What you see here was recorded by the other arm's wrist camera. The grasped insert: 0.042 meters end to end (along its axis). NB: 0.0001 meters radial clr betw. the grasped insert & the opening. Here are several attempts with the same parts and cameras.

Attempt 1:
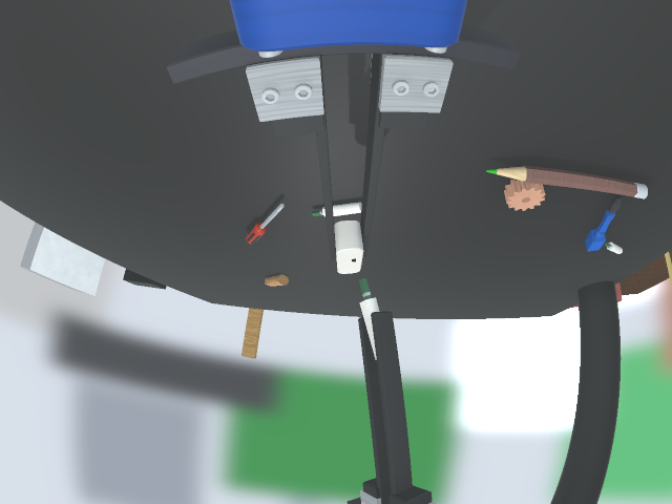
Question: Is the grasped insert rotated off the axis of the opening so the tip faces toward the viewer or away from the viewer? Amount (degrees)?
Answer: Toward, 4.1°

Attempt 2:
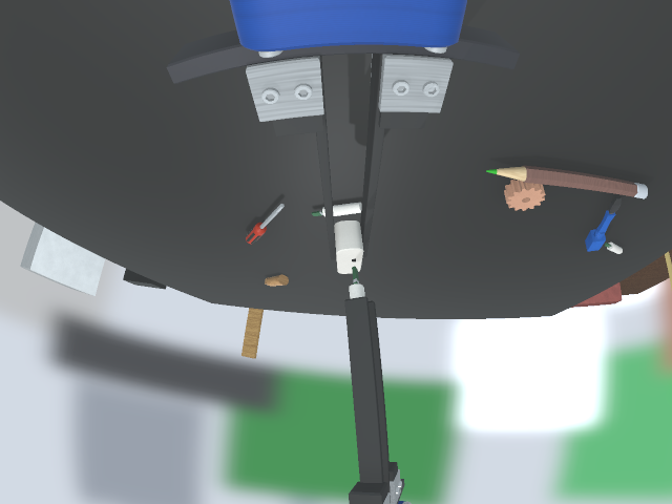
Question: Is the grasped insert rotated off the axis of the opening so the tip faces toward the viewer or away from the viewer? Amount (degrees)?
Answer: Away, 7.0°

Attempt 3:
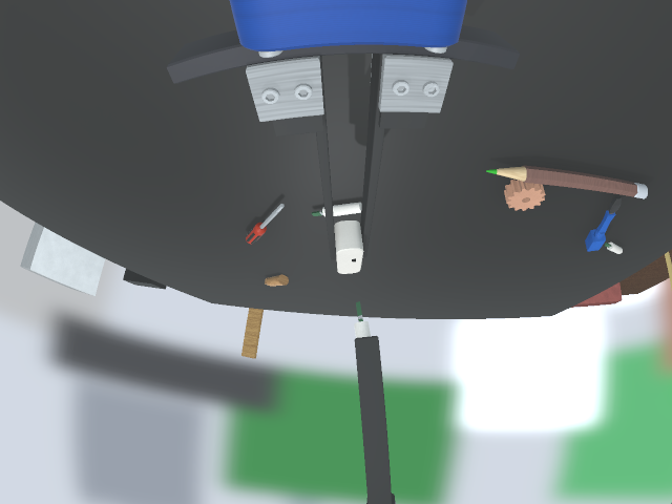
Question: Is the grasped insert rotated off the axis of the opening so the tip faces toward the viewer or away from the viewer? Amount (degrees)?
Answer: Away, 8.6°

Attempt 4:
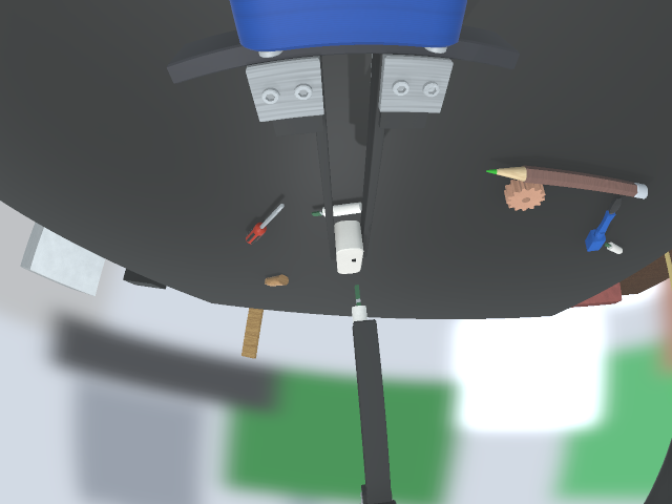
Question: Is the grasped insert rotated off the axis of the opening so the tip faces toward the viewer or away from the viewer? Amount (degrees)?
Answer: 0.0°
